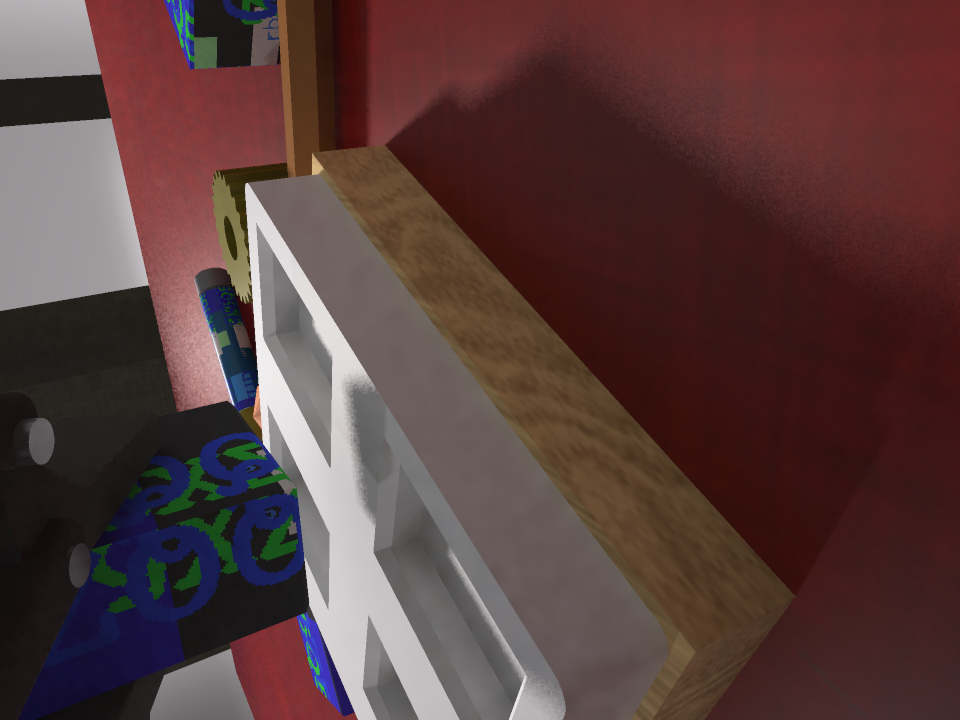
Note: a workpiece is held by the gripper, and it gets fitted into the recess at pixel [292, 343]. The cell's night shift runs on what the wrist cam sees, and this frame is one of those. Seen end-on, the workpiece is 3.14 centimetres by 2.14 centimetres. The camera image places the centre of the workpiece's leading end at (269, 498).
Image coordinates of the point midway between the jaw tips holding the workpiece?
(132, 509)

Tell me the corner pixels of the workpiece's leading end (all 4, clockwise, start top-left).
(234, 405), (296, 488), (309, 602), (248, 505)

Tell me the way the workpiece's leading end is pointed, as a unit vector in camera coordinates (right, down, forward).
[0.84, -0.21, 0.50]

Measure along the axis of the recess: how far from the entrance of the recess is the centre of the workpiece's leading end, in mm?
11.5 mm

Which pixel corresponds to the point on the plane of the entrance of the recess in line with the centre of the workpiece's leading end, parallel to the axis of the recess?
(338, 475)

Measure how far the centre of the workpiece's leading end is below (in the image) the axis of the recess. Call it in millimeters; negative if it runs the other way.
23.5

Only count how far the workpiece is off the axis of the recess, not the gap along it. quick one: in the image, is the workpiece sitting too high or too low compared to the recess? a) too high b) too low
b

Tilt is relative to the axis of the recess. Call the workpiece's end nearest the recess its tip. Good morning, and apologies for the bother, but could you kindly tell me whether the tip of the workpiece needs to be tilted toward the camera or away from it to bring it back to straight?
Toward

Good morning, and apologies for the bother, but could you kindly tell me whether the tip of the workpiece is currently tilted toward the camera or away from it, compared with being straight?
Away

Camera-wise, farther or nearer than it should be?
Nearer

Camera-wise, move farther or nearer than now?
Farther

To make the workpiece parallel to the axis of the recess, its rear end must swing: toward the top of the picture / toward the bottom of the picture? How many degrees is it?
Down, 1°

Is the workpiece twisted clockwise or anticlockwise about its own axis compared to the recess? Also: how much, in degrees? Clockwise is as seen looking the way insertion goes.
Anticlockwise, 19°
